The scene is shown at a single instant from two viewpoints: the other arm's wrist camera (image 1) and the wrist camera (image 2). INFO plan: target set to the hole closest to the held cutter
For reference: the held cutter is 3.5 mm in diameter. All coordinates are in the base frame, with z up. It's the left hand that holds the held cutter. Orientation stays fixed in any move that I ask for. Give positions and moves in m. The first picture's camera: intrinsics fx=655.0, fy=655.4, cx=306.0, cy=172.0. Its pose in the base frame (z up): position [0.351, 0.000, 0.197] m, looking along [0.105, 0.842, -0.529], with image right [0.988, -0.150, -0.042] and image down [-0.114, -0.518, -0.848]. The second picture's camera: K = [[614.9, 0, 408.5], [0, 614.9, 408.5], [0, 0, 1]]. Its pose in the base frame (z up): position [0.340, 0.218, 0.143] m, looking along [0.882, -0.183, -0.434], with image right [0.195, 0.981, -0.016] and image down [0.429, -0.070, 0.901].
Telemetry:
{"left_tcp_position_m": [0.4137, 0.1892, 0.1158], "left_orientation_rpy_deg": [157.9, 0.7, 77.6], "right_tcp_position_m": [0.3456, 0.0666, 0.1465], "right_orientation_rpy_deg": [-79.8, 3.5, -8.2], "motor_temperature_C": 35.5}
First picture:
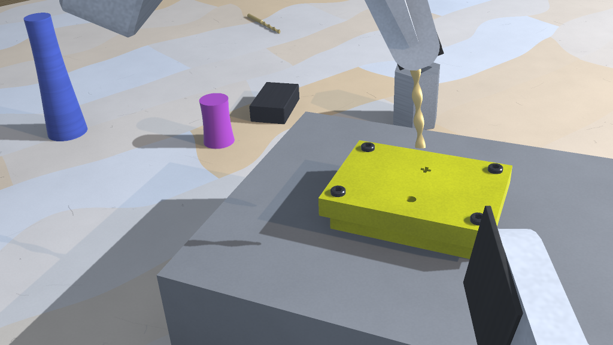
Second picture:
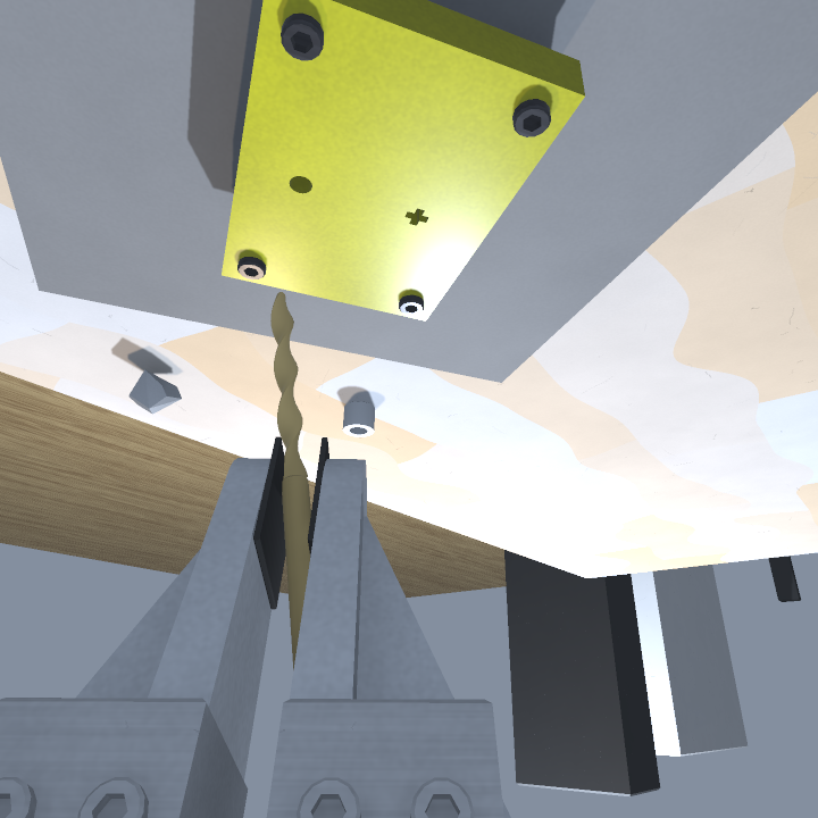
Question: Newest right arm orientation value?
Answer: [-79.8, 3.5, -8.2]
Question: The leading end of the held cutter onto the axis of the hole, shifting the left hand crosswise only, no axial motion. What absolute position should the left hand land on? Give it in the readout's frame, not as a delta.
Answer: [0.4119, 0.1910, 0.1158]
